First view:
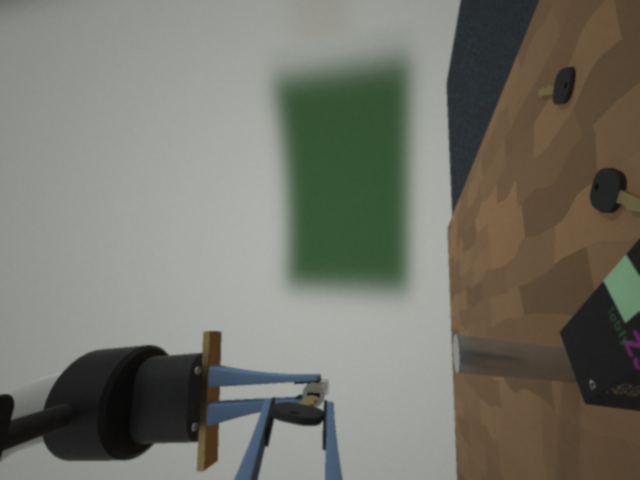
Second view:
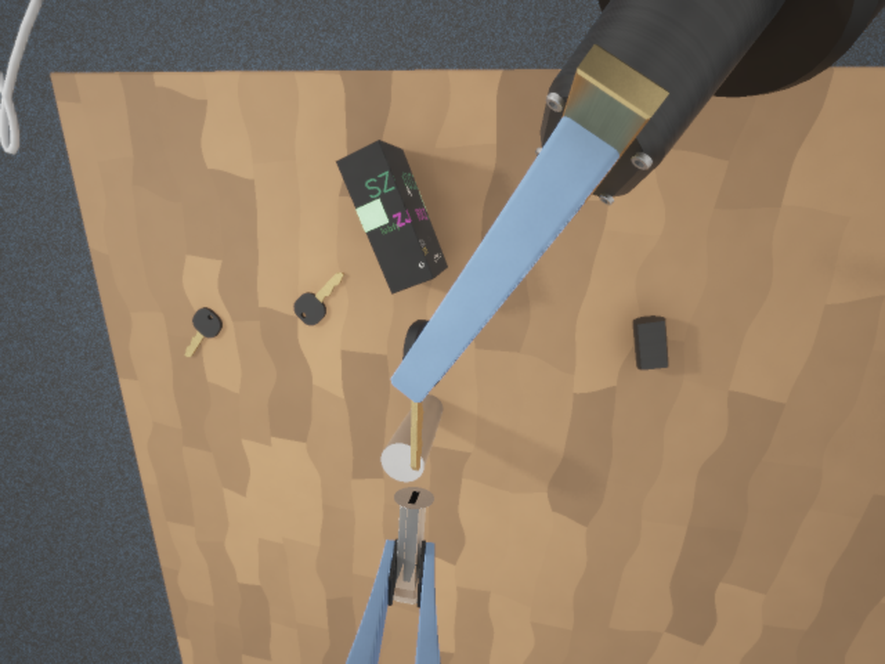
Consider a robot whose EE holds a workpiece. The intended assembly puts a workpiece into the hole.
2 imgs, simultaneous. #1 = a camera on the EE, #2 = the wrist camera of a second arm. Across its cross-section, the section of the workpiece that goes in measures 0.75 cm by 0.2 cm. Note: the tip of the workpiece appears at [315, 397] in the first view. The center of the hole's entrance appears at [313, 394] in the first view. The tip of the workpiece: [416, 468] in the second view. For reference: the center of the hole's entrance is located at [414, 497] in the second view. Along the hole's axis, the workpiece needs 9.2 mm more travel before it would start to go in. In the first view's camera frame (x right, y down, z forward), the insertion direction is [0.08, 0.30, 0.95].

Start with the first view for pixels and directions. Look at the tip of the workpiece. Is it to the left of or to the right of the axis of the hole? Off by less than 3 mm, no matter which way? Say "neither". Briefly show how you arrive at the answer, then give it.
Tip at [315, 397], hole at [313, 394]
Gap along the axis ≈ 9.2 mm
Pushed straight in, it lands at [316, 394]
Its miss has a component of 3.3 px to the right
Scale that way ≈ 1.67 px/mm
Offset = 3.3 / 1.67 = 2.0 mm
Answer: neither
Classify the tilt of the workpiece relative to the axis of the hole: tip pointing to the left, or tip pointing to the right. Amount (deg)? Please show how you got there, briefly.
Tip at [315, 397]
50 mm back along its center line: [291, 419]
If it were straight, that would be at [303, 423]
The difference has a component of 12.6 px to the left
At about 2.43 px/mm, that's 12.6 / 2.43 = 5.2 mm
Its rear end leans asin(5.2 / 50) = 6° that way, so its tip points to the right
Answer: right, 6°
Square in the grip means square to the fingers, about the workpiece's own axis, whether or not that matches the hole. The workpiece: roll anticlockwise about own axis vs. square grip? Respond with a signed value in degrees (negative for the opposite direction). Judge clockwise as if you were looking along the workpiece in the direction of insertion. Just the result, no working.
-5
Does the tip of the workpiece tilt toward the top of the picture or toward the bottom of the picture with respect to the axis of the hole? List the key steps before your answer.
Tip at [315, 397]
50 mm back along its center line: [291, 419]
If it were straight, that would be at [303, 423]
The difference has a component of 3.7 px toward the top of the picture
At about 2.79 px/mm, that's 3.7 / 2.79 = 1.3 mm
Its rear end leans asin(1.3 / 50) = 1° that way, so its tip points toward the bottom of the picture
Answer: down
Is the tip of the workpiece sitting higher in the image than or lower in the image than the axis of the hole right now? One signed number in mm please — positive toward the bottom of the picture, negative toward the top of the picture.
-0.1
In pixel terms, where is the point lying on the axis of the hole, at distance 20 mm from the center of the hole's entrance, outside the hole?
[309, 402]
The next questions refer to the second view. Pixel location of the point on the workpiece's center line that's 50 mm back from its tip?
[419, 322]
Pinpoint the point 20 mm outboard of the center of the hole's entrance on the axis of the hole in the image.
[417, 440]
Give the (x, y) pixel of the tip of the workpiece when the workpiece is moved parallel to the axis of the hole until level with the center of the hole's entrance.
[414, 494]
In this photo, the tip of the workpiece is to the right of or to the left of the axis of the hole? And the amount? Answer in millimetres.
right, 0.2 mm
